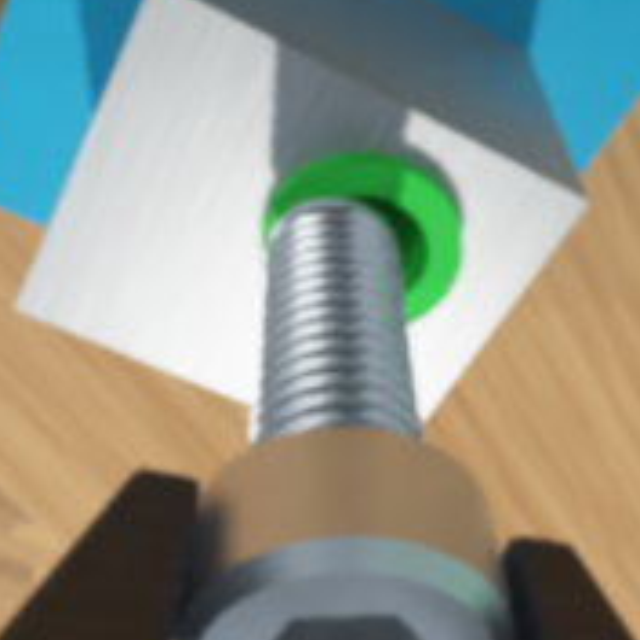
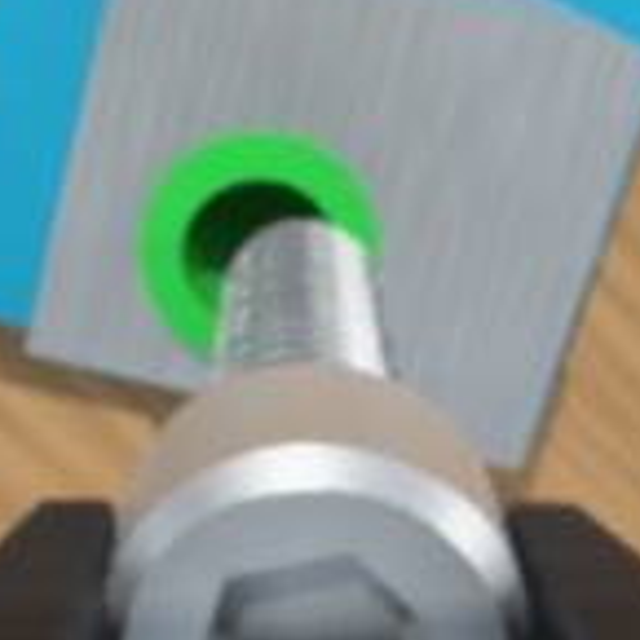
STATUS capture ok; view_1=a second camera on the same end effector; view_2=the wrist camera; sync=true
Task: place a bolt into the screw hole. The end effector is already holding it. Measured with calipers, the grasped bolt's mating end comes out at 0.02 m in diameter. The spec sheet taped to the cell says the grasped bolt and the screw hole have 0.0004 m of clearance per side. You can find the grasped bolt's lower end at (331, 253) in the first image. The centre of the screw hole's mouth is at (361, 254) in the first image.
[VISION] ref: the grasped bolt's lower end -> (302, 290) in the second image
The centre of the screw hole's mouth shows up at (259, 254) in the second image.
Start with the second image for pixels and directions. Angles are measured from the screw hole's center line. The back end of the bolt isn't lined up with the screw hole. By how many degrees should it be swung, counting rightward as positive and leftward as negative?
+2°
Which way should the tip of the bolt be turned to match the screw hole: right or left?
Left
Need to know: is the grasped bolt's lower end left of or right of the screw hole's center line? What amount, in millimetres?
right, 5.0 mm
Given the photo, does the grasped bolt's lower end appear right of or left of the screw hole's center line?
right
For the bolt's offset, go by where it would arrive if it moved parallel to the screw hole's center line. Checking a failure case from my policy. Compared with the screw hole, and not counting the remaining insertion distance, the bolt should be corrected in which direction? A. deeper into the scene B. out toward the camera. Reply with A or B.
B
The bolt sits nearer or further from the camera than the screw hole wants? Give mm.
Further, 3.2 mm.
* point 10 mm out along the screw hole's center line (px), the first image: (362, 290)
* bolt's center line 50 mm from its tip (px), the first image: (340, 502)
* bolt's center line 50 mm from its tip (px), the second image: (309, 502)
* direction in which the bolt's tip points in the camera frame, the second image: [0.04, -0.23, 0.97]
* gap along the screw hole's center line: 6.1 mm
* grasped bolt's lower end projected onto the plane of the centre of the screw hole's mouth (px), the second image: (299, 273)
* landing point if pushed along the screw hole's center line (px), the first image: (332, 232)
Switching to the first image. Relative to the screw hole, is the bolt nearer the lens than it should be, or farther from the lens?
Nearer
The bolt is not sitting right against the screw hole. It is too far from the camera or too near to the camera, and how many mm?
Too near to the camera, by 3.8 mm.
